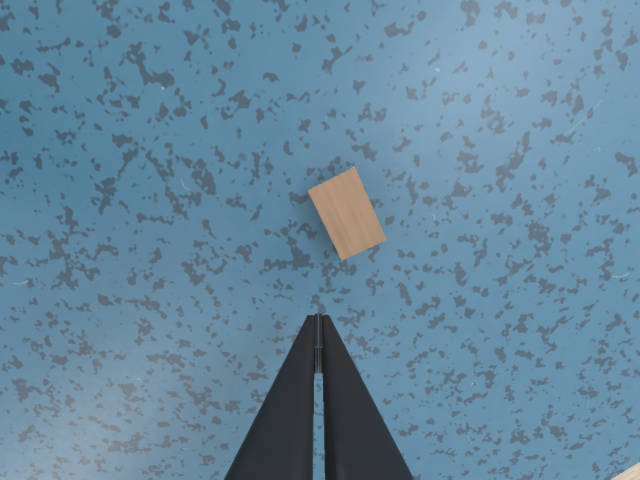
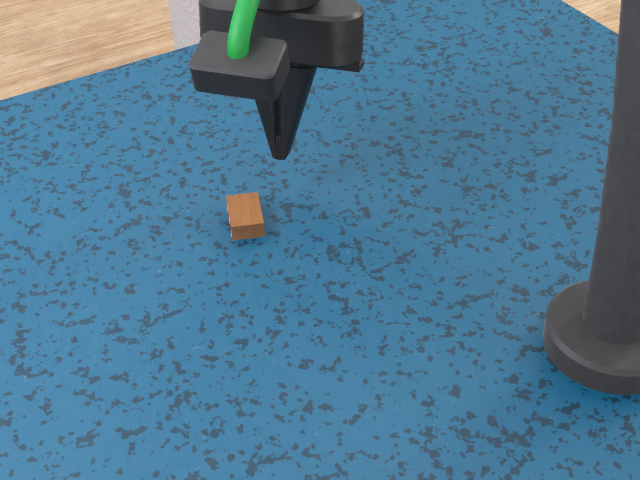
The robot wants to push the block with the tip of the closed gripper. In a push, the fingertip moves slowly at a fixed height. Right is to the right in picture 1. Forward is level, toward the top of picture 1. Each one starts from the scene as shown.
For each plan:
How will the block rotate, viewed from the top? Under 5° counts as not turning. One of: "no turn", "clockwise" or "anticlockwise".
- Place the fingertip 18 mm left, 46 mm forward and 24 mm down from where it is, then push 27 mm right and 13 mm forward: clockwise
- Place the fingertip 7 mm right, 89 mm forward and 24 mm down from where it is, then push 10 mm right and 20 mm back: clockwise
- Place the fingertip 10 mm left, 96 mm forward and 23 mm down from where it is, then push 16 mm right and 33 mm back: no turn
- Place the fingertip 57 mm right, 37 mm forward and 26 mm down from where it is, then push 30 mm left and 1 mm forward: clockwise
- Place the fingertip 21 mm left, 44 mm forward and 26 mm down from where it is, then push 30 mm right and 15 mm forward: clockwise
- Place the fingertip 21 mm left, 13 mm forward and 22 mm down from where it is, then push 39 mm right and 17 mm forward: anticlockwise
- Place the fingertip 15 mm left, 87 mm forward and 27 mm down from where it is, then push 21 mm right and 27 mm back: no turn
